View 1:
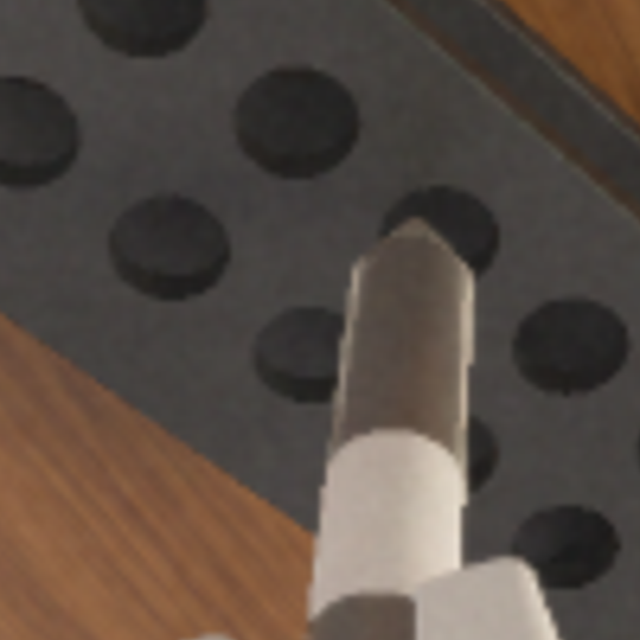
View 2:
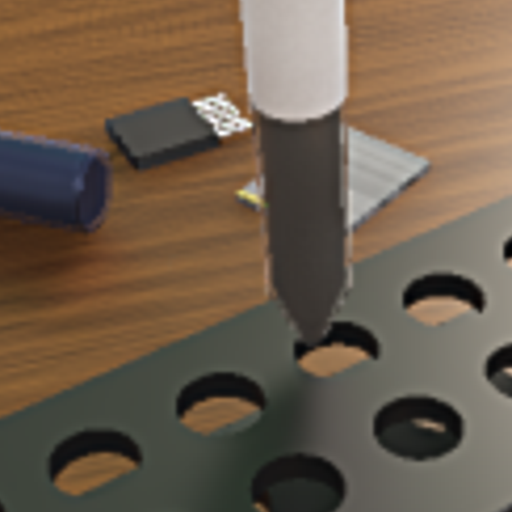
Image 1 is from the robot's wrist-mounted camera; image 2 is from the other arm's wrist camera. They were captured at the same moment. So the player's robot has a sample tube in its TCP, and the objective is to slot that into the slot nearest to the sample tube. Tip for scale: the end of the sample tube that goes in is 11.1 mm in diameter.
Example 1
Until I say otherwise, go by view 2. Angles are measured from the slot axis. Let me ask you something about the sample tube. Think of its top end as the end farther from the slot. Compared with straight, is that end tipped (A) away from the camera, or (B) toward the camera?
B
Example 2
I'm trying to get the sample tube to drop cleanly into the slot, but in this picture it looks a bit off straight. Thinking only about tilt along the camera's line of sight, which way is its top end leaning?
Toward the camera
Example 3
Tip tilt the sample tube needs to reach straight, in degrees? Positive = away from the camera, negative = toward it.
-4°
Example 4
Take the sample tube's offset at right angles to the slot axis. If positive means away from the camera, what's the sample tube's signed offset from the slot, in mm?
-1.6 mm
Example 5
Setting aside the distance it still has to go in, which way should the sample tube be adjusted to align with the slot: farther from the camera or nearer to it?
Farther
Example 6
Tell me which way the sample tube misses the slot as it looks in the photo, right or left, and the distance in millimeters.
Left, 3.3 millimeters
